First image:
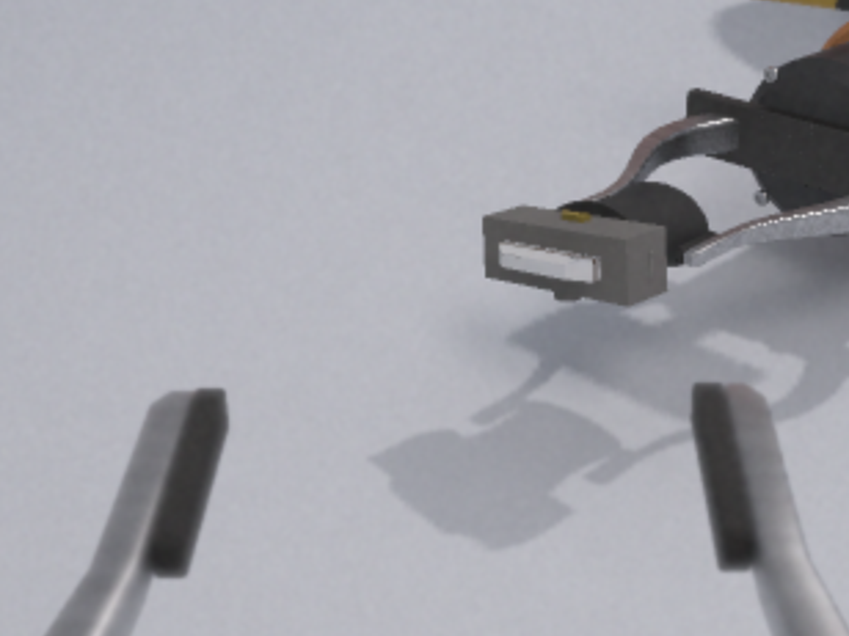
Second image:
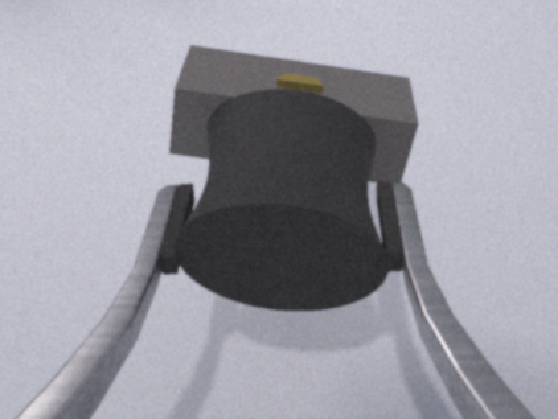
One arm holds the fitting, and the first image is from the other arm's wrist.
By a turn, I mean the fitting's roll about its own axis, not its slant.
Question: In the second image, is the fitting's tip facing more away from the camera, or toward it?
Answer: Away

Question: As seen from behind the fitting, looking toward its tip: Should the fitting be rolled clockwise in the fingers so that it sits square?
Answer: No

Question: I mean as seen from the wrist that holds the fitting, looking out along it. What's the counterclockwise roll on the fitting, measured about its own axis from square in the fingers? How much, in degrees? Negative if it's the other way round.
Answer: -10

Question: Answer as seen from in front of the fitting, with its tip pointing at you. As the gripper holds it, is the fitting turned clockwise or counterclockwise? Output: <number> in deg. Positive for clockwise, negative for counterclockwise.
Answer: -10

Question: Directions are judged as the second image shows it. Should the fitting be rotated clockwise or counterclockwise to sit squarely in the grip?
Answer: Counterclockwise

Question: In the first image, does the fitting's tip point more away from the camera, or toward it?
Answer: Toward
